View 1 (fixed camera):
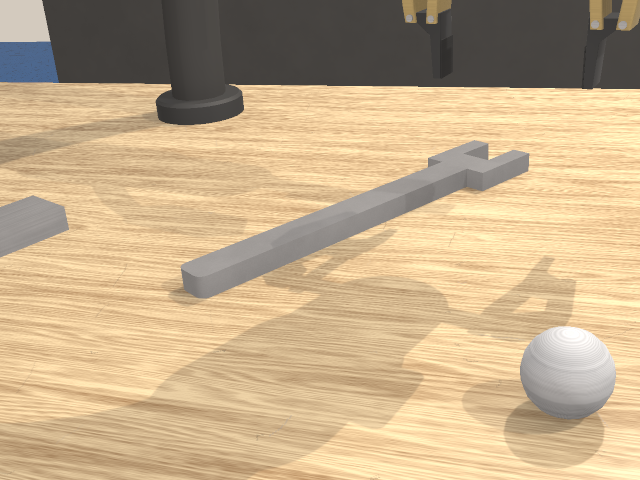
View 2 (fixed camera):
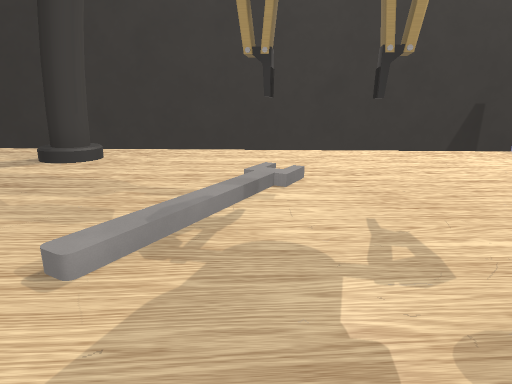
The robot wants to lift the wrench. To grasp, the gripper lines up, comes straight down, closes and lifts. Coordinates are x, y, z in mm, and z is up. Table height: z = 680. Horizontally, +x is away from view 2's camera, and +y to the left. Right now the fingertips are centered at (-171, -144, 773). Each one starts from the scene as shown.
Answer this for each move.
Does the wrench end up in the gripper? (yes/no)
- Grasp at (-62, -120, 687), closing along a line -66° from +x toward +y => no
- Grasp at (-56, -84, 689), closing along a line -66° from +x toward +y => no
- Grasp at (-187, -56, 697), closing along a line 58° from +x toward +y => no
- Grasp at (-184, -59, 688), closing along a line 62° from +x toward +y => yes
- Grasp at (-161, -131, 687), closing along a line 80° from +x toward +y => no
